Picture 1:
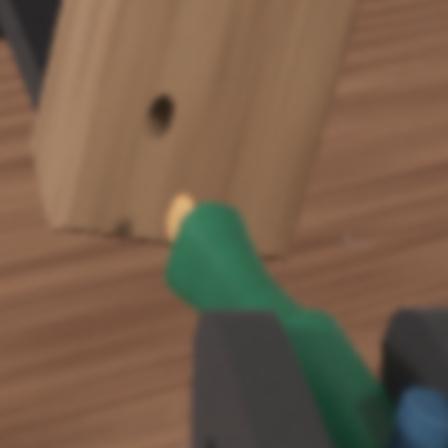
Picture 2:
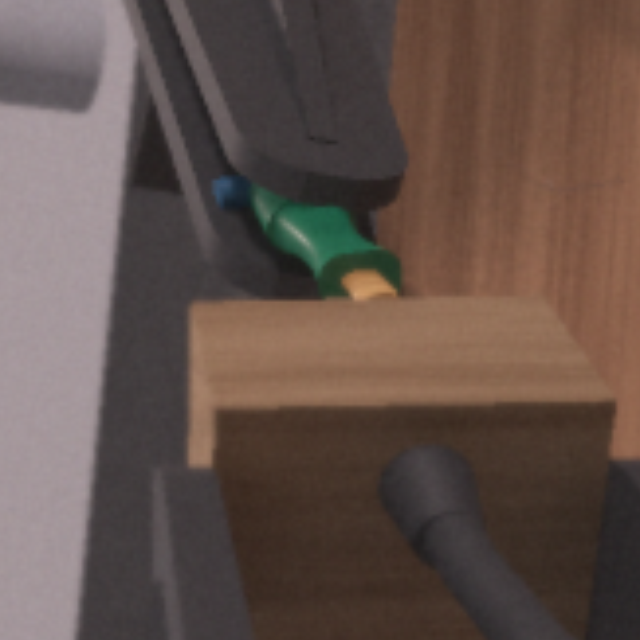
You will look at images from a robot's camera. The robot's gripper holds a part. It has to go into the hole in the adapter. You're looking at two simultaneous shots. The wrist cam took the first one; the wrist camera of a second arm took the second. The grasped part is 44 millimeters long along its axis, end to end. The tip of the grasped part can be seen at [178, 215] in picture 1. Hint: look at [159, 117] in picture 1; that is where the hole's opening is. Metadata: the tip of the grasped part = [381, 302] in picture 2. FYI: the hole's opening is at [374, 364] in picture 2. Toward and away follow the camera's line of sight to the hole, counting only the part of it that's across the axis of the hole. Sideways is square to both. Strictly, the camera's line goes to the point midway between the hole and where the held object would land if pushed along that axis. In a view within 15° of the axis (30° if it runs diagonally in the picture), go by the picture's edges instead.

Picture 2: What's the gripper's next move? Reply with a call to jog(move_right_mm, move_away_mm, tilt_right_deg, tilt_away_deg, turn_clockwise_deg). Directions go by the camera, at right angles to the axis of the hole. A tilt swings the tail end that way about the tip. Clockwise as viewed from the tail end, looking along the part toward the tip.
jog(-2.8, -1.4, 8, -5, -4)

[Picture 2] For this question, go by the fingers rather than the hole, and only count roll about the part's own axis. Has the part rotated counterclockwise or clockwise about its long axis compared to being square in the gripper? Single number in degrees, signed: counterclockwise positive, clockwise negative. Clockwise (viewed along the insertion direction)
-15
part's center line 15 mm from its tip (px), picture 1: [253, 317]
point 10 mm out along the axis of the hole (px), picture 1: [184, 177]
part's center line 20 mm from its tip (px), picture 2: [317, 231]
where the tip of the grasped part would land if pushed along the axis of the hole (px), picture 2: [411, 365]
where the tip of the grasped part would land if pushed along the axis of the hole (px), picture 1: [153, 148]

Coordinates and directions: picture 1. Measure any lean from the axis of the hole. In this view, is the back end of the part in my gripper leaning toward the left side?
No

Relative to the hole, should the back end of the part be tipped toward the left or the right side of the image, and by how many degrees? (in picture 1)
Toward the left side, 10 degrees
